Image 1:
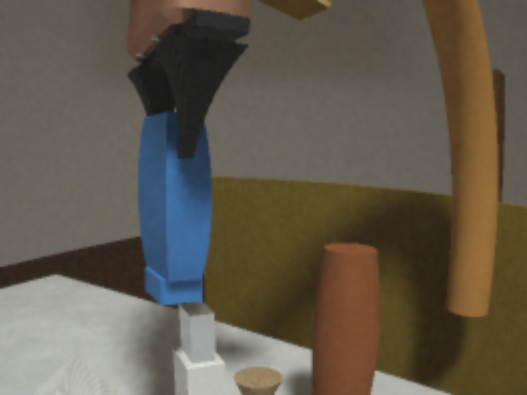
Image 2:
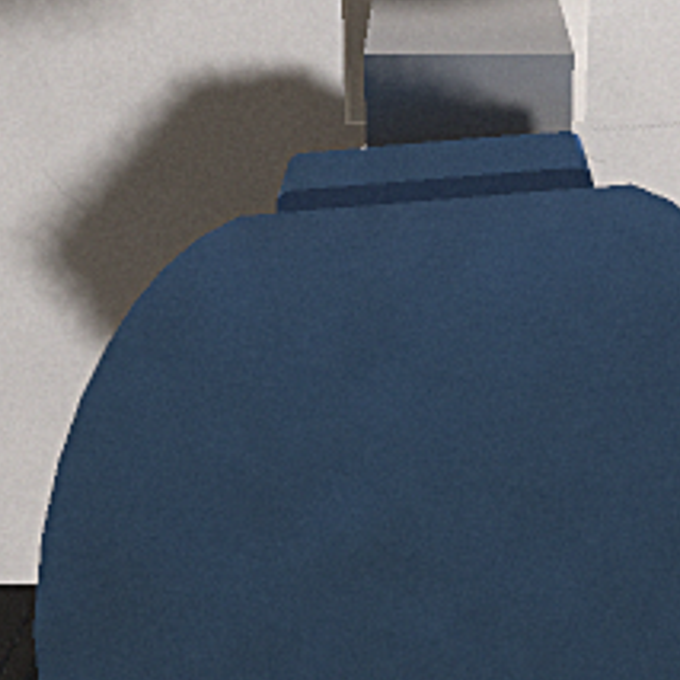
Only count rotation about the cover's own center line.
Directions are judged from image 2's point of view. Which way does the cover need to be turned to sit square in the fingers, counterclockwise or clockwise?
clockwise

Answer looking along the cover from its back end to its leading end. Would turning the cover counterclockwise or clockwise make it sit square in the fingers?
clockwise

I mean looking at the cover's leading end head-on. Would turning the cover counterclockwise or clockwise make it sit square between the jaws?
counterclockwise

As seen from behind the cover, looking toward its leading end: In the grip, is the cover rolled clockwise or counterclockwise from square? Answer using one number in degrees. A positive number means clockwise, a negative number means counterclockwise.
-5
